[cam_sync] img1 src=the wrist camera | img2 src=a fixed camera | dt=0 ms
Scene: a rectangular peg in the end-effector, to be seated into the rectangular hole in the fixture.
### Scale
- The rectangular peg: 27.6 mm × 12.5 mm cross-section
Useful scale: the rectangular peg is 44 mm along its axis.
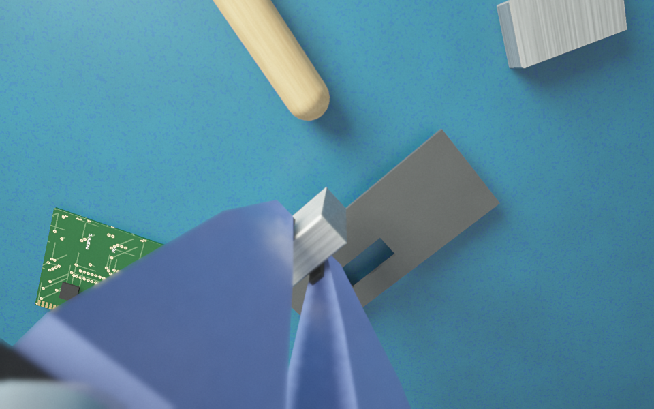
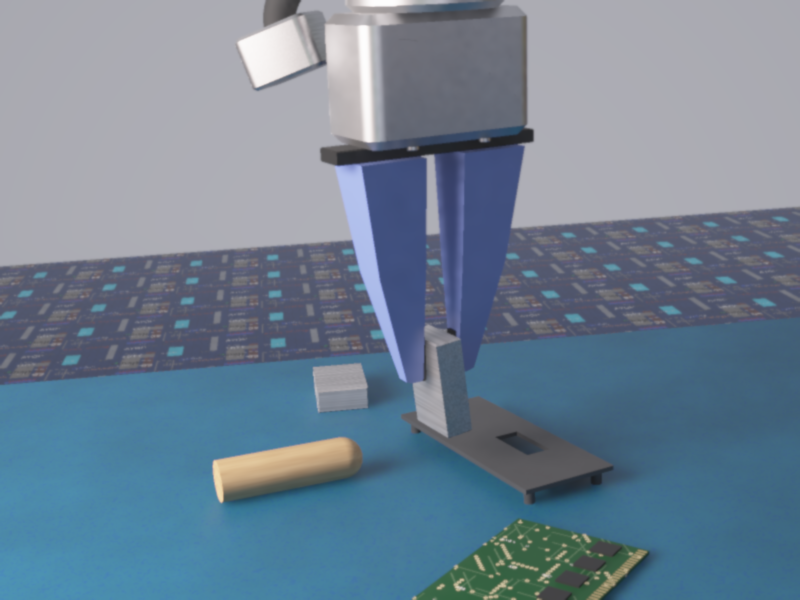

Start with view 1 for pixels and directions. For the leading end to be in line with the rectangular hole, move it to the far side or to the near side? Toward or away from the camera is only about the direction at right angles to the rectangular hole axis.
Far side
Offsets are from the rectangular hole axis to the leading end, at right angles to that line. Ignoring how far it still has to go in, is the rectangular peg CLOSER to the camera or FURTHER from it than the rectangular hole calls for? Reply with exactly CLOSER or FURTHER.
CLOSER
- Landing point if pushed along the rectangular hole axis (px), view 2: [446, 461]
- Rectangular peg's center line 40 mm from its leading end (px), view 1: [303, 251]
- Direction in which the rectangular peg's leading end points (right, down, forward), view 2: [0.13, 0.95, 0.30]
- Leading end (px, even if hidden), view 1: [312, 217]
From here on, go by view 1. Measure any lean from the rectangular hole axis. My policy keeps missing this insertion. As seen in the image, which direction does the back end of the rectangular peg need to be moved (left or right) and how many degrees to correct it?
Right, 3 degrees
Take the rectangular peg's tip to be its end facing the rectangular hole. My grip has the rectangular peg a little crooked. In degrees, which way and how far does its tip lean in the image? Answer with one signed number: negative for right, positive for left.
-3°
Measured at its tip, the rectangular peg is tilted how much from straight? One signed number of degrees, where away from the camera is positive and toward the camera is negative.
+4°
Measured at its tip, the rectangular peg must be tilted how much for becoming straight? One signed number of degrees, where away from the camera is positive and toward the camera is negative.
-4°
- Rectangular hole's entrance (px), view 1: [366, 263]
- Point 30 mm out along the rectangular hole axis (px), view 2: [520, 383]
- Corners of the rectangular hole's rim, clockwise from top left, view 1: [337, 271], [380, 237], [396, 254], [353, 287]
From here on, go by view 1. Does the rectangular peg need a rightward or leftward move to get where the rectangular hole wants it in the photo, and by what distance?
Rightward, 22.3 mm
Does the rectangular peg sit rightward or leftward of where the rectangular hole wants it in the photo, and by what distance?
Leftward, 22.3 mm
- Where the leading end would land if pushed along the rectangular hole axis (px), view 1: [313, 204]
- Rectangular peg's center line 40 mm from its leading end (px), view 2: [433, 343]
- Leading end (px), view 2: [444, 425]
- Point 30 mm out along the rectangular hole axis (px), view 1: [374, 295]
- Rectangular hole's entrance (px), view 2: [521, 443]
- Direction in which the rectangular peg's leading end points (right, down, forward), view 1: [0.04, -0.25, 0.97]
